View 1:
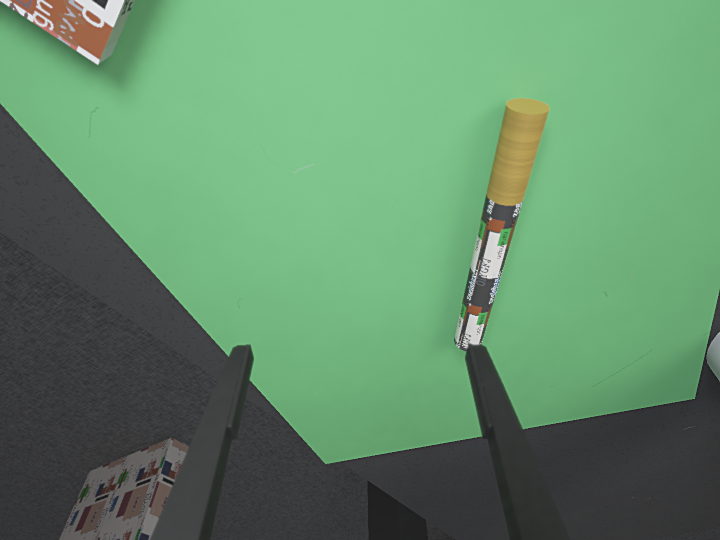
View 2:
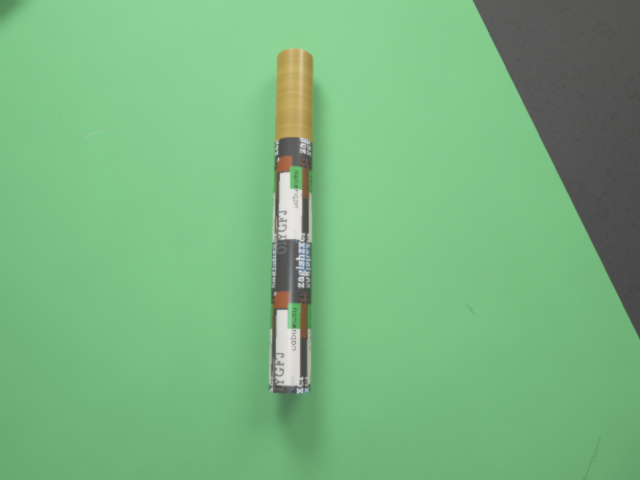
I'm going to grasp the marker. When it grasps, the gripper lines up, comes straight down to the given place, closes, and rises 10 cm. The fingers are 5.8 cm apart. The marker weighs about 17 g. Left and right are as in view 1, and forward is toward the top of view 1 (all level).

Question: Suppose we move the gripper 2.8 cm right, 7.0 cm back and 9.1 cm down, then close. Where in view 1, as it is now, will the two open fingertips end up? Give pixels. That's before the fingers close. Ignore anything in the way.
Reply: [357, 297] and [467, 297]

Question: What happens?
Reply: A finger hits the marker on the way in.

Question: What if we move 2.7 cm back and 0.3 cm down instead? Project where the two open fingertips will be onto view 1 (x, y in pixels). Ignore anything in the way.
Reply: [268, 395] and [451, 395]

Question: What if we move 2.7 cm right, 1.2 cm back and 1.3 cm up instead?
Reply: [350, 416] and [567, 415]
